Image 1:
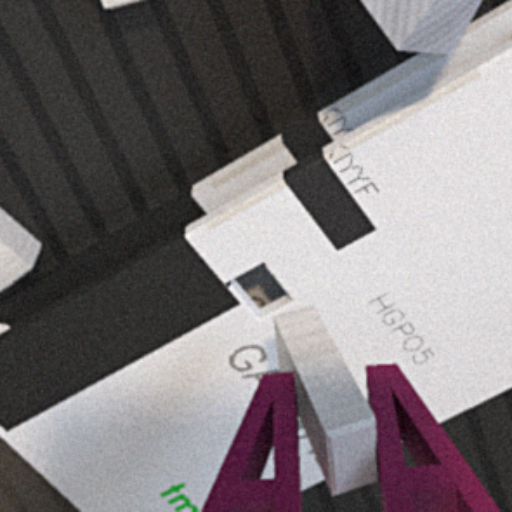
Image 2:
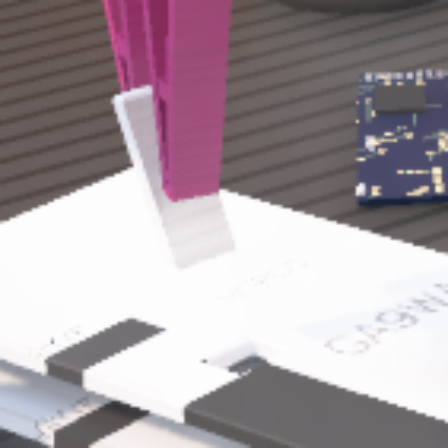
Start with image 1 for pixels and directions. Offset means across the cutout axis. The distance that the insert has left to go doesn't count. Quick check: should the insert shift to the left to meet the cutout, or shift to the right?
It should shift to the left.
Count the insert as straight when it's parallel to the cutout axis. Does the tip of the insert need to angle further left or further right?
Further right
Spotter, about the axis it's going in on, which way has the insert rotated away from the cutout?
Clockwise
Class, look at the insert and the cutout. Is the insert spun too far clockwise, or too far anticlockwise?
clockwise
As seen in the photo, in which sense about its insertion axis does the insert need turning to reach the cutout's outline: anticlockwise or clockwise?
anticlockwise
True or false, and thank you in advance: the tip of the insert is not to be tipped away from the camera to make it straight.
True
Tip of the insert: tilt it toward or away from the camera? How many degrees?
Toward, 10.1°
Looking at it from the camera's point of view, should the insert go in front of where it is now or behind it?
behind
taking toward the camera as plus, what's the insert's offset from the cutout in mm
+4.0 mm
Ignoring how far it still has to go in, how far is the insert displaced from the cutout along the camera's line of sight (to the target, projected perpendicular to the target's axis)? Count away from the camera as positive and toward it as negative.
-4.0 mm
